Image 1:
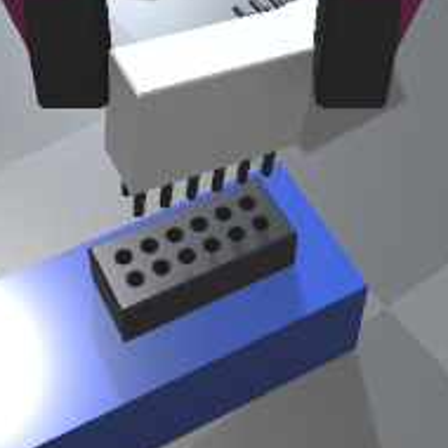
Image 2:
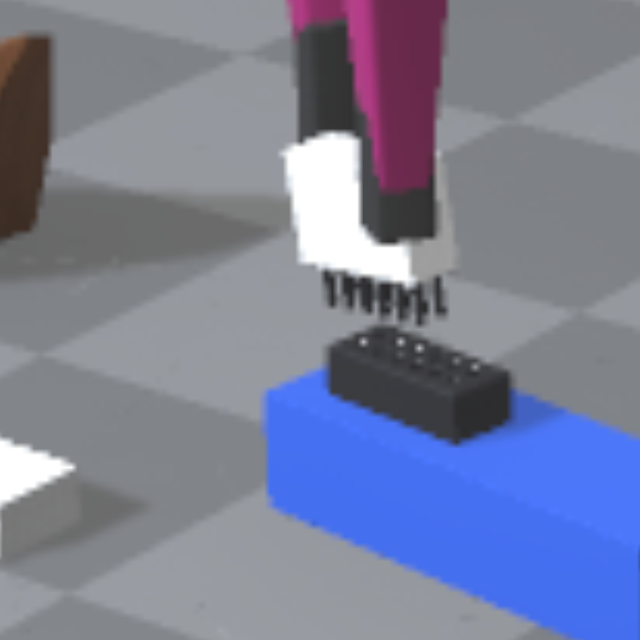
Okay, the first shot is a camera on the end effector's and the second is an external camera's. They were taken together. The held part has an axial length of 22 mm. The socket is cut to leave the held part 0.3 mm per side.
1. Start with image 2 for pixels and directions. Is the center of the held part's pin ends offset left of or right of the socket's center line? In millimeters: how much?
left, 4 mm
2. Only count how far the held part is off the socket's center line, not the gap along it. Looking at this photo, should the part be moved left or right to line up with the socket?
It should be moved right.
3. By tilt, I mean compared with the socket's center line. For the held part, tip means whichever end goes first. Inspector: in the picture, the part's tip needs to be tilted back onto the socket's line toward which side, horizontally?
Left
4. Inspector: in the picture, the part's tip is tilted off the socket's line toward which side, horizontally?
Right
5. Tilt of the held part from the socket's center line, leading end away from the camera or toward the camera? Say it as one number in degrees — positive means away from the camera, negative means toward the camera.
-4
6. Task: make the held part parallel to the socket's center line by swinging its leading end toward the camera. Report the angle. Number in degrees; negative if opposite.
-4
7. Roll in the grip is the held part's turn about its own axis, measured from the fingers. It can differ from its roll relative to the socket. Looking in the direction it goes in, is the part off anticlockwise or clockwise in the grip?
anticlockwise
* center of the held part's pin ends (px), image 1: (197, 182)
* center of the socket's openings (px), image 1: (193, 239)
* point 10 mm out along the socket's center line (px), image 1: (192, 192)
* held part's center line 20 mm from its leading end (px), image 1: (214, 60)
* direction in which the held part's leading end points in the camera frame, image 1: [-0.10, 0.76, 0.64]
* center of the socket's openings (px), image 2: (417, 357)
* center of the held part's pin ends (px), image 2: (386, 310)
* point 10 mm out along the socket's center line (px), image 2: (415, 286)
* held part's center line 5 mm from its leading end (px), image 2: (381, 274)
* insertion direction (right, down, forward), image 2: [0.06, 0.93, 0.36]
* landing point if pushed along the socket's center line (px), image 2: (389, 359)
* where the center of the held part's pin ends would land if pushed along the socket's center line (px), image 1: (198, 215)
